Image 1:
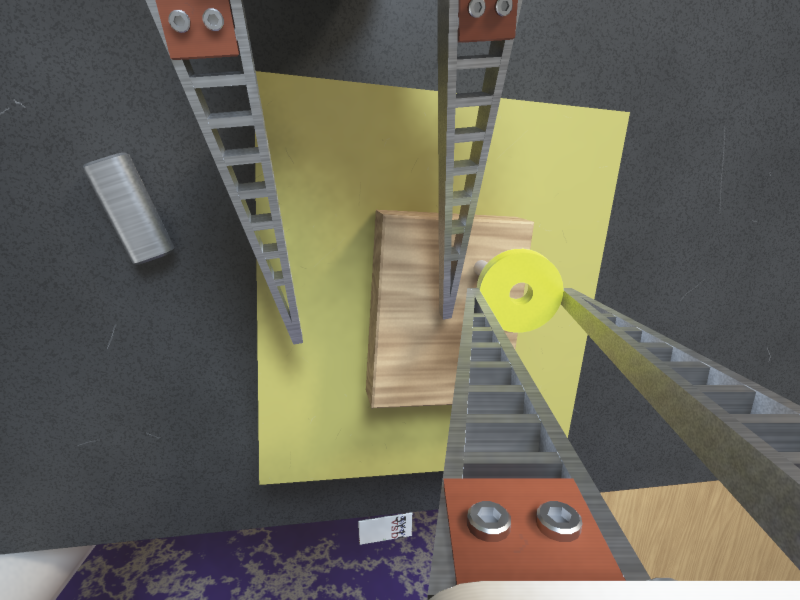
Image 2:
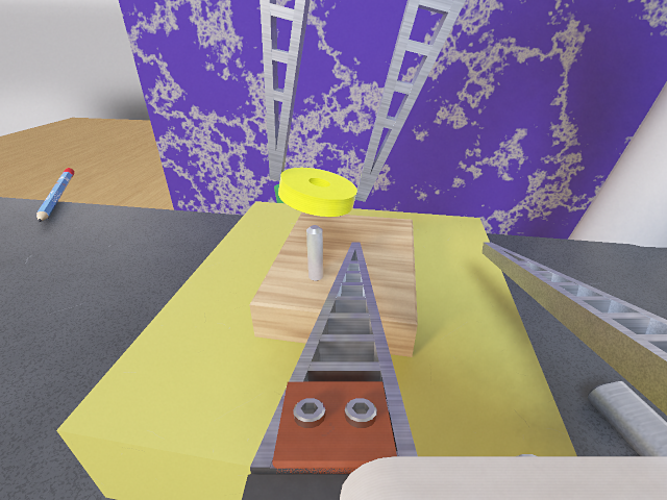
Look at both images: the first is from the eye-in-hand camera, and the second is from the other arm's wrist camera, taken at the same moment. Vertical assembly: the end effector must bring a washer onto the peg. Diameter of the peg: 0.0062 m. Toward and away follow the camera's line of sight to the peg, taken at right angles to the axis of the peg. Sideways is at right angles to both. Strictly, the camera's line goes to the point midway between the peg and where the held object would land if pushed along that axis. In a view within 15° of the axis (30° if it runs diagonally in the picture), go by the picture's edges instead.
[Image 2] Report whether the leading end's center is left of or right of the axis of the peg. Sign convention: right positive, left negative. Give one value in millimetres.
+0.9
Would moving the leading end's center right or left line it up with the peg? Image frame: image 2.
left
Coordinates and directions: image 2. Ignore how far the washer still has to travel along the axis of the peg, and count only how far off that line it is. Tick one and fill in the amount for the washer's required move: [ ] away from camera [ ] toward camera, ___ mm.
Away from camera, 1.1 mm
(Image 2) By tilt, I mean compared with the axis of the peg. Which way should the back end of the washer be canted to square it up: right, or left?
It should be canted left.
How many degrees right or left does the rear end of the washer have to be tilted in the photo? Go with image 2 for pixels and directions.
12.3° left.
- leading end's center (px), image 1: [516, 288]
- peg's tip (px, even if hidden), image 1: [504, 281]
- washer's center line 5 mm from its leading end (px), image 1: [520, 292]
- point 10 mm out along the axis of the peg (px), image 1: [516, 289]
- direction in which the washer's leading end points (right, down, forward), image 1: [0.00, -0.32, 0.95]
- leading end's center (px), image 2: [316, 199]
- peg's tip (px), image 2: [314, 227]
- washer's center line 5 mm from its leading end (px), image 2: [318, 186]
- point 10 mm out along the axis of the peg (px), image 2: [313, 202]
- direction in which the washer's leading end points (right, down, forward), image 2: [-0.22, 0.83, 0.52]
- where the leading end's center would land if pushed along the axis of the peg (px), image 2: [316, 228]
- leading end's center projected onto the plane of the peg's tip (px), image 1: [502, 279]
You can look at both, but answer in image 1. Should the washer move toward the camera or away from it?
away
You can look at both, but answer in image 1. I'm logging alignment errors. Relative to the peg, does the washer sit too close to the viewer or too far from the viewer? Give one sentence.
It sits too close to the viewer.
